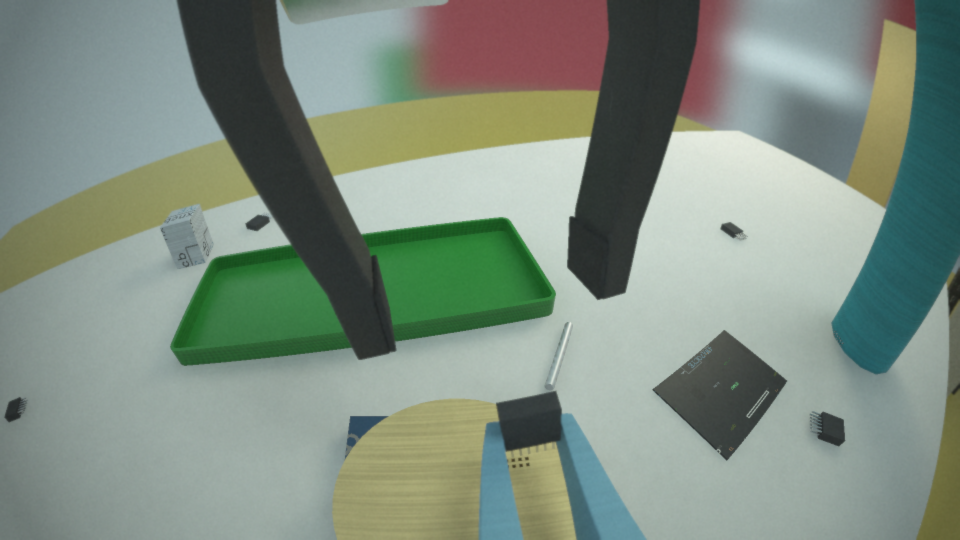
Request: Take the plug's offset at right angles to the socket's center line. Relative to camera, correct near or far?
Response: Far

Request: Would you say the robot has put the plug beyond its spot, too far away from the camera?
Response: No

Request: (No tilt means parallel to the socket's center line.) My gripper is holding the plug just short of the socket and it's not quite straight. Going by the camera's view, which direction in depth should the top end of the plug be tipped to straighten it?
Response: Away from the camera

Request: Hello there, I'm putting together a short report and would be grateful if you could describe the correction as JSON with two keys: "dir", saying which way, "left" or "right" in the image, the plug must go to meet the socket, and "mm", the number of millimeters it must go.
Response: {"dir": "left", "mm": 6.2}

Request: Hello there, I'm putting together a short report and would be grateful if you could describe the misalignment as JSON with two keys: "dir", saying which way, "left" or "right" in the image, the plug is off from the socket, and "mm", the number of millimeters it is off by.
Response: {"dir": "right", "mm": 6.2}

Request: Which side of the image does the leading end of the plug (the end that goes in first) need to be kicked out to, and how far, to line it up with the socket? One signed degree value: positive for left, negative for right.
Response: 8°

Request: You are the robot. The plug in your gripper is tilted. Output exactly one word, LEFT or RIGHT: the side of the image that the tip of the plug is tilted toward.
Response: RIGHT
